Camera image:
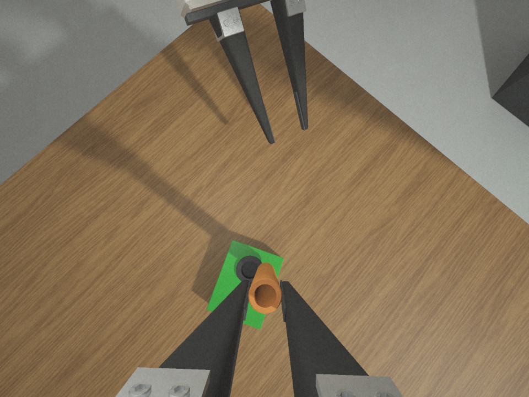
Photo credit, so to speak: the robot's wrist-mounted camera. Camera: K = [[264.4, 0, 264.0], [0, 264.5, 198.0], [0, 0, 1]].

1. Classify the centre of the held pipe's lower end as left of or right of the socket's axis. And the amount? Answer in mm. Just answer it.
Right, 16.6 mm
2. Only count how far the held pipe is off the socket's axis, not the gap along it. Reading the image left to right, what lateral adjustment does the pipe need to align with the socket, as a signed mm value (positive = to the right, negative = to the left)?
-16.6 mm
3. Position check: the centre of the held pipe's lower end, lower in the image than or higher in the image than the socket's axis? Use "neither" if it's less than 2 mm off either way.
neither
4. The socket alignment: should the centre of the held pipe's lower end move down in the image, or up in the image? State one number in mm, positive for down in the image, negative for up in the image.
-0.6
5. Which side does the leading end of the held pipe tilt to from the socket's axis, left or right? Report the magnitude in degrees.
Right, 2 degrees
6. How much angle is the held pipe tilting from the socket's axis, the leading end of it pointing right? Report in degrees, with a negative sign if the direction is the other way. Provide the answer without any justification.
2
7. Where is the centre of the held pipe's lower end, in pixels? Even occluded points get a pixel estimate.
x=265, y=271
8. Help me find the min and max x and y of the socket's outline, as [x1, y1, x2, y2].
[241, 260, 258, 278]
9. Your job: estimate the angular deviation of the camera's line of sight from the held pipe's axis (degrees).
5 degrees
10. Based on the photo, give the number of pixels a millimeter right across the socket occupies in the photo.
0.9
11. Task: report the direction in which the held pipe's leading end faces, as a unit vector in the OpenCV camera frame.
[0.01, 0.18, 0.98]
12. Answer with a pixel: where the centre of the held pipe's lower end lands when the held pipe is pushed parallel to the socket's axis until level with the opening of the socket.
x=265, y=270
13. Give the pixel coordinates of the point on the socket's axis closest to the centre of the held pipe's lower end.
x=249, y=270
